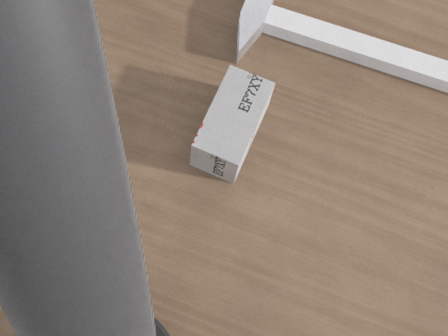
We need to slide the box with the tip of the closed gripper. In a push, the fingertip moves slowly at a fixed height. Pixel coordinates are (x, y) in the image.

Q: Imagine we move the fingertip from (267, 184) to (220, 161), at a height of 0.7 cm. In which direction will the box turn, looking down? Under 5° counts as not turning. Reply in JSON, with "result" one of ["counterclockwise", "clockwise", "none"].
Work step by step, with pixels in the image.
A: In the image, it goes mostly left.
The center of mass is at (231, 124). Projected to the push's height, it's at (230, 130).
The push's line passes below the center of mass.
Pushing left, below the center of mass, turns it clockwise.
Answer: {"result": "clockwise"}
